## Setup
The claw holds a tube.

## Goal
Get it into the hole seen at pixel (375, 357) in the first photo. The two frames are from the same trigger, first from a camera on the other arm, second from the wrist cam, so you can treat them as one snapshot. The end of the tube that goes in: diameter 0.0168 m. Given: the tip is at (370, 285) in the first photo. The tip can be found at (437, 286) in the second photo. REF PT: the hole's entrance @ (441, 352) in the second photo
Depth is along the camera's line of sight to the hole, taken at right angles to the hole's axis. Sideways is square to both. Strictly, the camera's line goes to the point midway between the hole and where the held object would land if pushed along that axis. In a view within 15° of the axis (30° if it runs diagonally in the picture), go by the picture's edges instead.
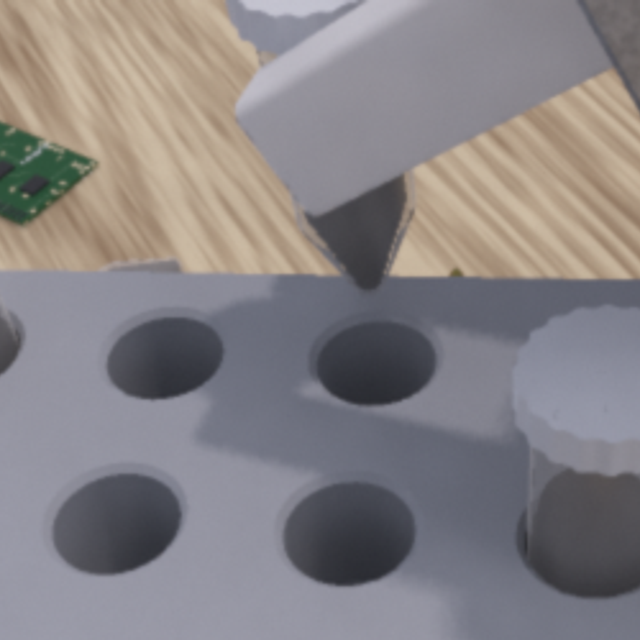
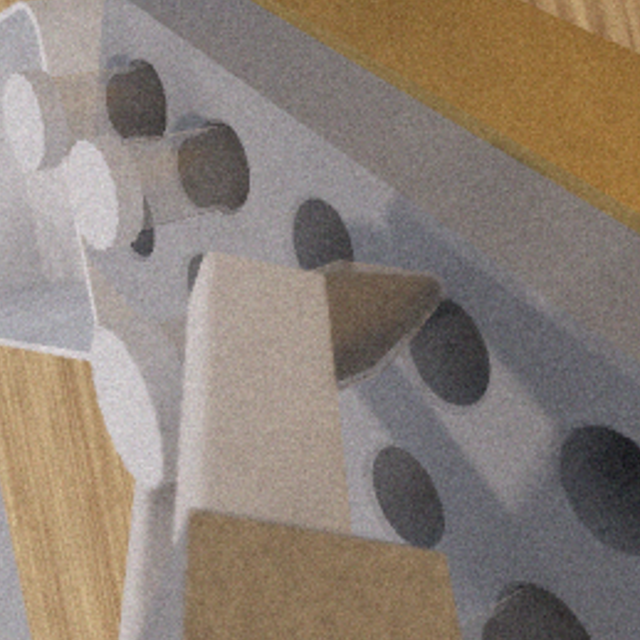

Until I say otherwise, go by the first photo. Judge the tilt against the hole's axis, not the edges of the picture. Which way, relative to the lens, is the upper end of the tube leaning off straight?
Toward the lens
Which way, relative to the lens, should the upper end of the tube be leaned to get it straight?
Away from the lens
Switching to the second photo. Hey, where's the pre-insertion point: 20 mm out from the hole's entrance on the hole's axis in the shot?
(343, 392)
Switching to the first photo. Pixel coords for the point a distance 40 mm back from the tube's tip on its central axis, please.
(326, 46)
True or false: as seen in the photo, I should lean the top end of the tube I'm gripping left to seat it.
False
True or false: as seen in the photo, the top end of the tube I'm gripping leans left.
True
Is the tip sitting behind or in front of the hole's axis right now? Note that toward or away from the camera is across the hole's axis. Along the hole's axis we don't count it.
behind
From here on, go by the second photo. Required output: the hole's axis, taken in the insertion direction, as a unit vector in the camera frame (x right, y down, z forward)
[0.82, -0.16, 0.54]
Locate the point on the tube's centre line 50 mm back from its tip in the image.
(134, 403)
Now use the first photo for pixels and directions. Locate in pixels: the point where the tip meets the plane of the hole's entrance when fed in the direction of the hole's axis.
(371, 299)
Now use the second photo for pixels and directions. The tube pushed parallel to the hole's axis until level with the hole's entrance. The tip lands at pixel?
(449, 282)
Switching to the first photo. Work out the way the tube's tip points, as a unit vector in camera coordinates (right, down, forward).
[0.13, 0.50, 0.86]
